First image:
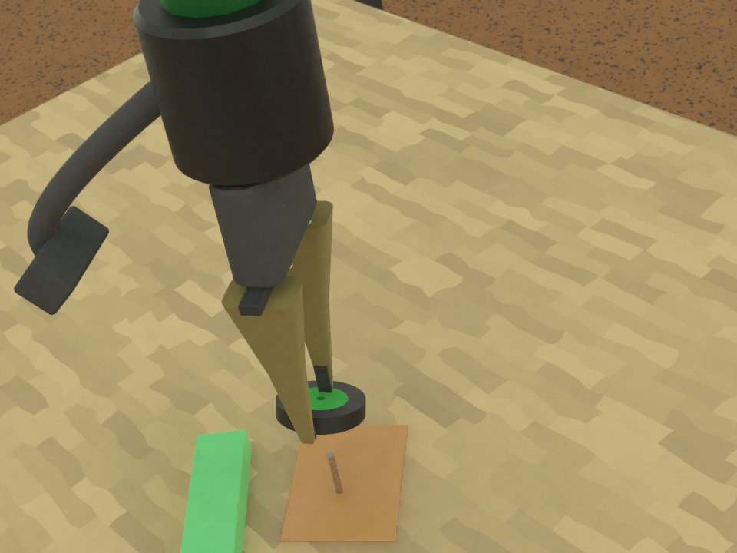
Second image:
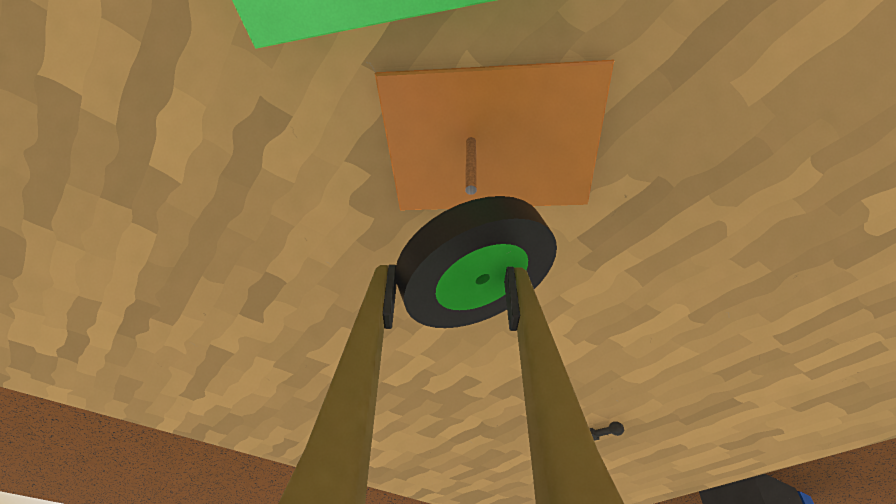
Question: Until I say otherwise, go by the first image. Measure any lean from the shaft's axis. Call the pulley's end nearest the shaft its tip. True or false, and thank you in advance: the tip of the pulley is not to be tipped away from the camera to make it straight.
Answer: False
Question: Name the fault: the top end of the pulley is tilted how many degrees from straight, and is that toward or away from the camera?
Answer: 19 degrees away from the camera
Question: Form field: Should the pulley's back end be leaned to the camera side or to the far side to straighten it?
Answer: The back end should be leaned 19° to the camera side.
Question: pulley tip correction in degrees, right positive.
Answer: 13
